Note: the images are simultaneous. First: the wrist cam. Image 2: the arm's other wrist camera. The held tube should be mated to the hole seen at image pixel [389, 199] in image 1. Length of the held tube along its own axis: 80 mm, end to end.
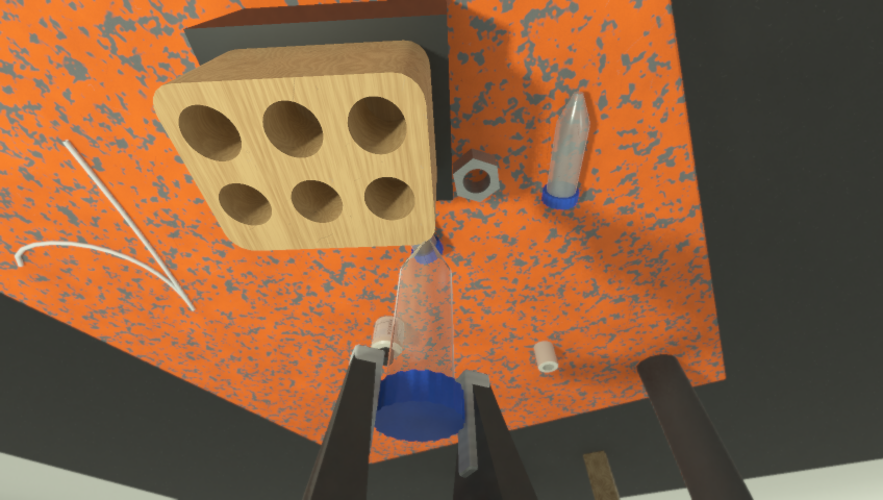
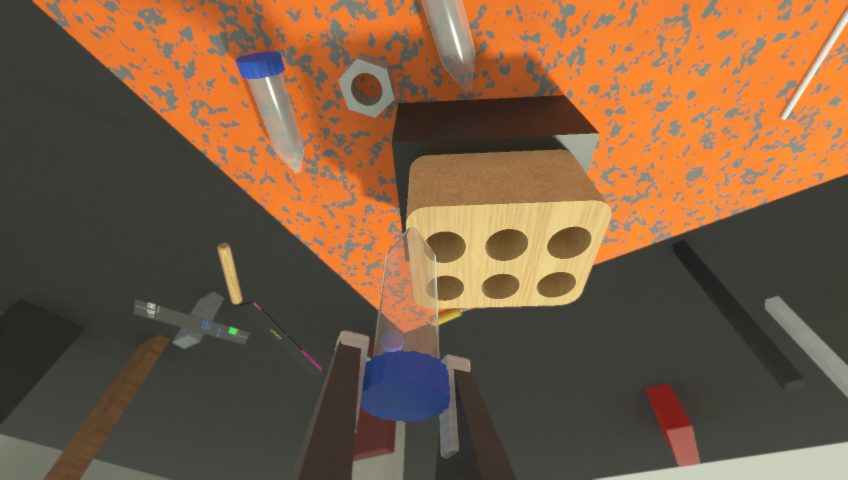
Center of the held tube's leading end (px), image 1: x=427, y=245
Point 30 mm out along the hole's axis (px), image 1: x=380, y=243
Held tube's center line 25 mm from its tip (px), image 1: x=425, y=285
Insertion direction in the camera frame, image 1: [0.00, -0.66, 0.75]
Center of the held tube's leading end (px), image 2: x=412, y=231
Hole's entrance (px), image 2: x=444, y=247
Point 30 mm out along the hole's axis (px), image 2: x=447, y=291
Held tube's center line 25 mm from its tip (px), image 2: x=410, y=269
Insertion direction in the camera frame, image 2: [0.00, -0.66, 0.75]
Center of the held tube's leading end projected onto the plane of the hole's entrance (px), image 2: x=412, y=219
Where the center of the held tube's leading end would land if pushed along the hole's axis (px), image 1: x=428, y=232

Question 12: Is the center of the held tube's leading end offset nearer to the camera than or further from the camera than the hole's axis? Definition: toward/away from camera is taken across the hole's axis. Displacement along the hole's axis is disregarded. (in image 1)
Further

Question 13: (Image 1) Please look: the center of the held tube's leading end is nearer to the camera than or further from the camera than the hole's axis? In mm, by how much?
15.5 mm further

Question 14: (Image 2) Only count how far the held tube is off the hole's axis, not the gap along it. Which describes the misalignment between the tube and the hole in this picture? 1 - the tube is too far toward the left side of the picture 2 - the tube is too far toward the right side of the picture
1

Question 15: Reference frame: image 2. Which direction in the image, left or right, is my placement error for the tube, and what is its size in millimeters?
Left, 15.9 mm
